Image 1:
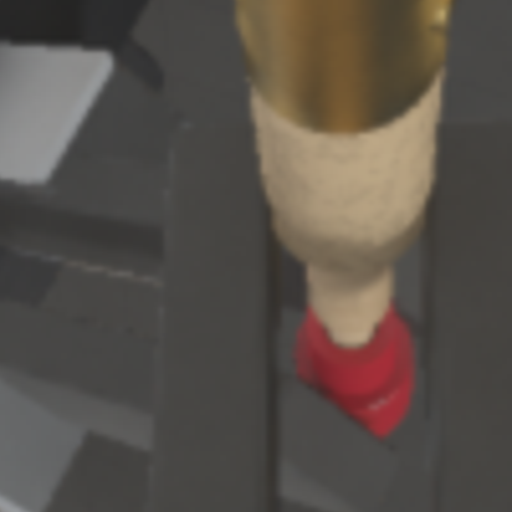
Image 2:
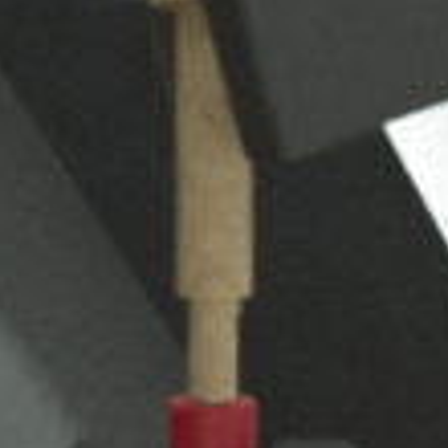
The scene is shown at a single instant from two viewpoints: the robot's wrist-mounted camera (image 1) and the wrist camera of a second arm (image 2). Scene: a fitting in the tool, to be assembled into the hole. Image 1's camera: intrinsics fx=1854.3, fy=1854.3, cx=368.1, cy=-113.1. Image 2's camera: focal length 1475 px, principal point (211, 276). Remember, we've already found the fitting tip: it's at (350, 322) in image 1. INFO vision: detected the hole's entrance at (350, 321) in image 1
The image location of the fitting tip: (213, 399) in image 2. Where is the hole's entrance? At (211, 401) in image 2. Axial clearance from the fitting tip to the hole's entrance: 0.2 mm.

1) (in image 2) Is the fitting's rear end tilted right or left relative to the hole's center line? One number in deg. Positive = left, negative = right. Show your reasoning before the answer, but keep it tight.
Tip at (213, 399)
20 mm back along its center line: (214, 179)
If it were straight, that would be at (213, 179)
The difference has a component of 1.3 px right
At about 11.09 px/mm, that's 1.3 / 11.09 = 0.1 mm
Its rear end leans asin(0.1 / 20) = 0° that way
So: 0
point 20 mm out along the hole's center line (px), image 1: (345, 252)
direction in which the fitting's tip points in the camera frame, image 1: [0.00, 0.46, 0.89]
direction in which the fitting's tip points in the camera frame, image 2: [-0.01, 1.00, 0.06]
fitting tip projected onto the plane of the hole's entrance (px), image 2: (213, 401)
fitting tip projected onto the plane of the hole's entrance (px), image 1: (350, 323)
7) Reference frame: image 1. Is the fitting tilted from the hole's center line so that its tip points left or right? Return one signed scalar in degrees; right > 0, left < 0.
-1
